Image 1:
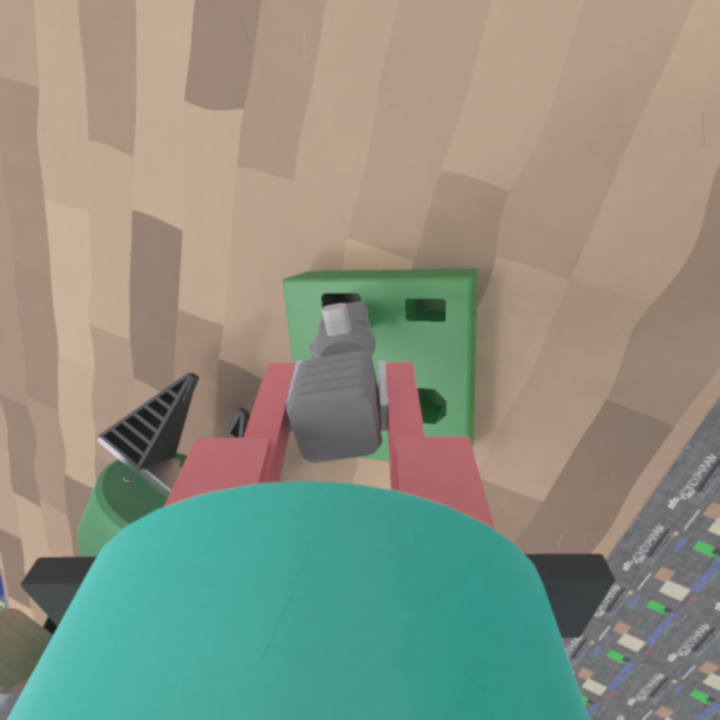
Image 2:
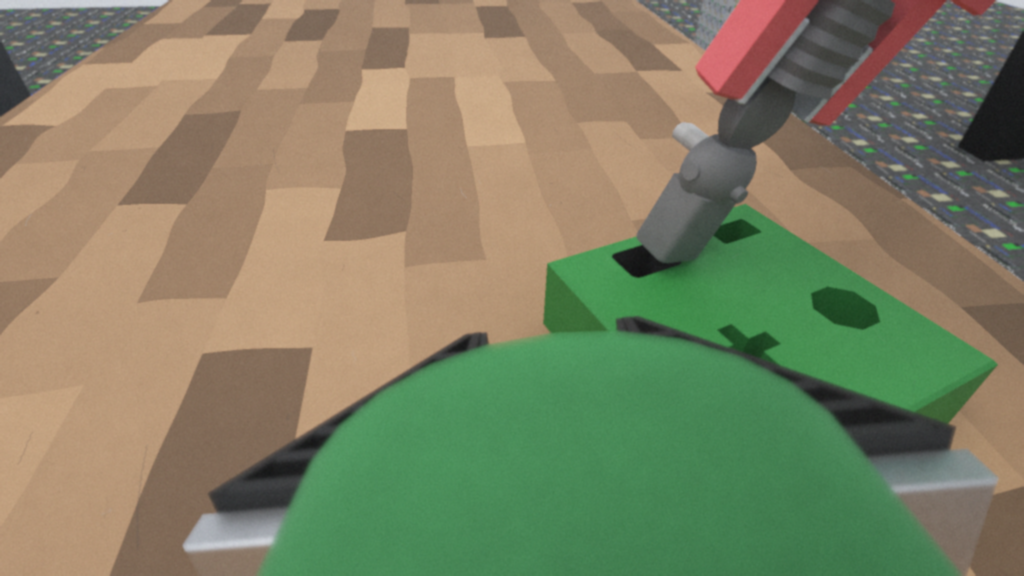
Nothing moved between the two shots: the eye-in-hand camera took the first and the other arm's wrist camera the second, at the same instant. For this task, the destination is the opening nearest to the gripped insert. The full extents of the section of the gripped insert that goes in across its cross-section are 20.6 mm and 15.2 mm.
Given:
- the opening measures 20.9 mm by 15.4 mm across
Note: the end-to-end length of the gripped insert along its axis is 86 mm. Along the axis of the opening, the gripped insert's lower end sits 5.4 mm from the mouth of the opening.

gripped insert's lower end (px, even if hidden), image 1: (347, 318)
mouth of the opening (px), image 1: (341, 308)
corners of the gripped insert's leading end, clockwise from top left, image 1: (323, 307), (364, 300), (370, 328), (330, 335)
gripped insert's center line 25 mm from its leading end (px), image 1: (344, 340)
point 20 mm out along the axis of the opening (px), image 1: (324, 319)
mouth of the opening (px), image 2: (646, 259)
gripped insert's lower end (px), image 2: (665, 247)
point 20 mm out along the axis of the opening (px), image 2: (656, 209)
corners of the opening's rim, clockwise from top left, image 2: (608, 254), (656, 240), (684, 263), (635, 279)
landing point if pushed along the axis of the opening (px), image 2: (662, 260)
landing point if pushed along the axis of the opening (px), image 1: (351, 315)

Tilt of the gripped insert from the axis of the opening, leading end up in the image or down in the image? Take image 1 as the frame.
up

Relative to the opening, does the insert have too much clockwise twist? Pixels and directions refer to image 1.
No.

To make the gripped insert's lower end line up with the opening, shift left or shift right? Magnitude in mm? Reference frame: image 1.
5 mm left

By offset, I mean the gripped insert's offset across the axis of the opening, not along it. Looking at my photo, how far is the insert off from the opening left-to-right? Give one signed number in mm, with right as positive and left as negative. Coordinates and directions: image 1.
+5 mm

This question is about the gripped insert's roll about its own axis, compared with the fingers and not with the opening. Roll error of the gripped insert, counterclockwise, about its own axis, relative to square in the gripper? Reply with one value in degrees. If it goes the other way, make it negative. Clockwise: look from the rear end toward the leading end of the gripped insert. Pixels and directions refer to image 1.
10

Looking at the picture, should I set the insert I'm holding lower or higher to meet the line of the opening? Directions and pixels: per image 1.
higher
